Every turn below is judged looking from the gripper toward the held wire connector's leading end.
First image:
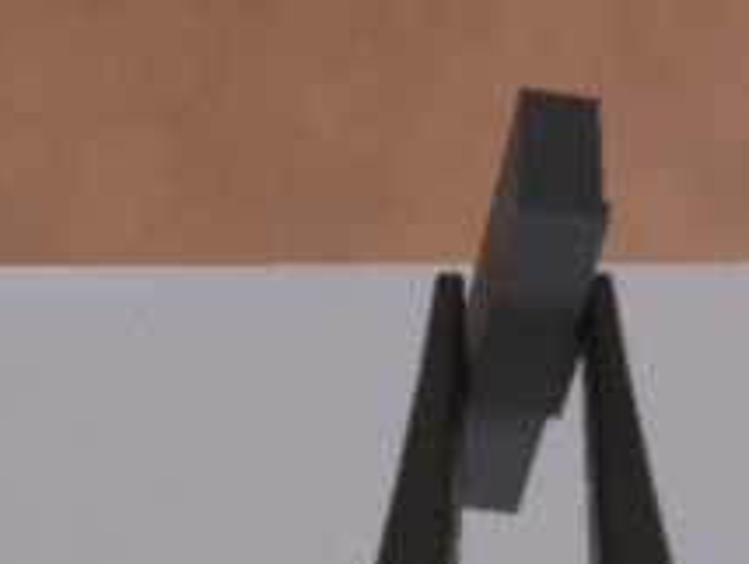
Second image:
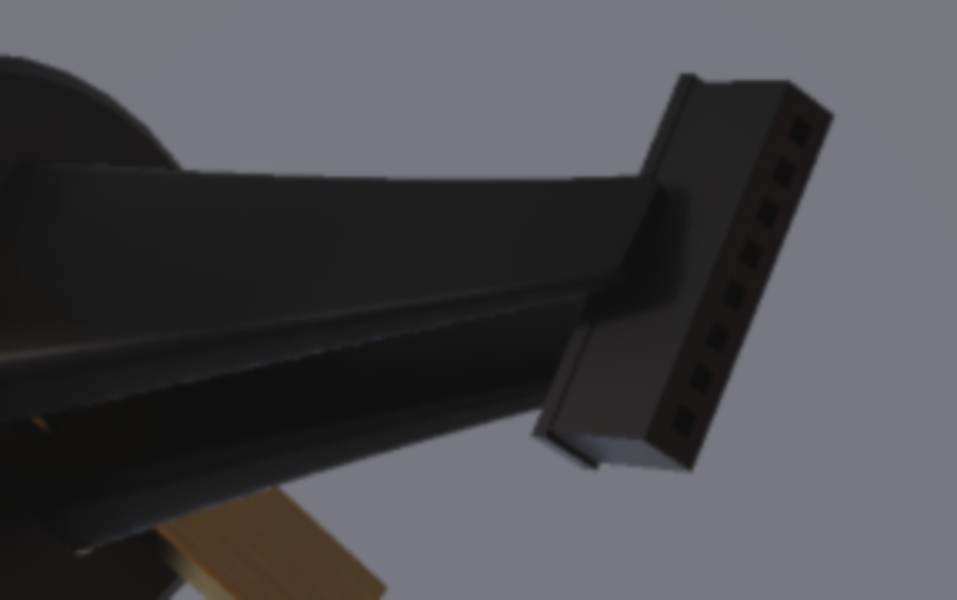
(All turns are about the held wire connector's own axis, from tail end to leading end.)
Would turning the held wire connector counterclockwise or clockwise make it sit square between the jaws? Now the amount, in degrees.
11° counterclockwise
